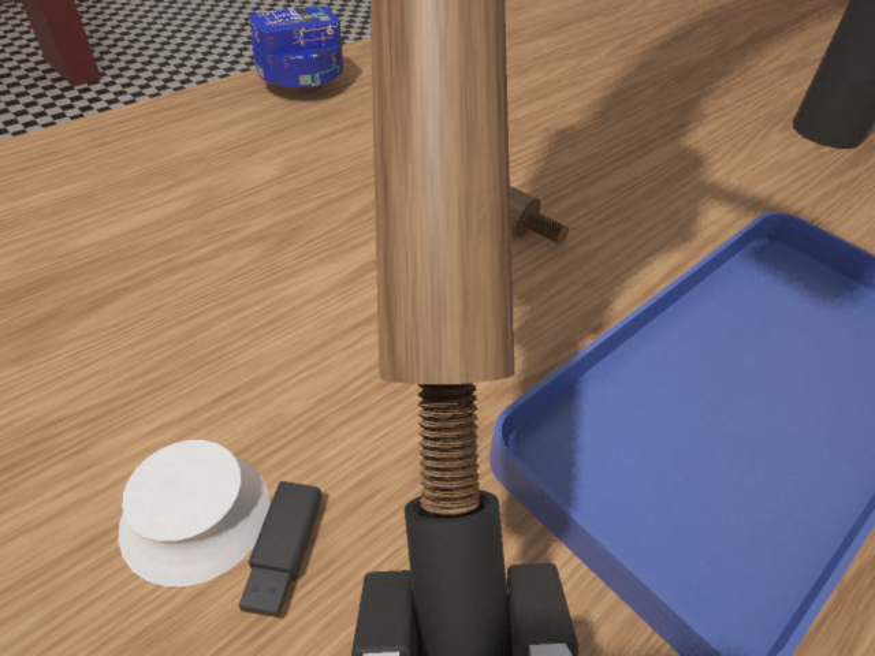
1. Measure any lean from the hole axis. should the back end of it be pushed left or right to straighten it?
left

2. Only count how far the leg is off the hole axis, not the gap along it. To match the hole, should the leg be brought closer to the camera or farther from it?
Farther

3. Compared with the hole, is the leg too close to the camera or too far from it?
Too close

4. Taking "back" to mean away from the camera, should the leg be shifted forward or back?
back
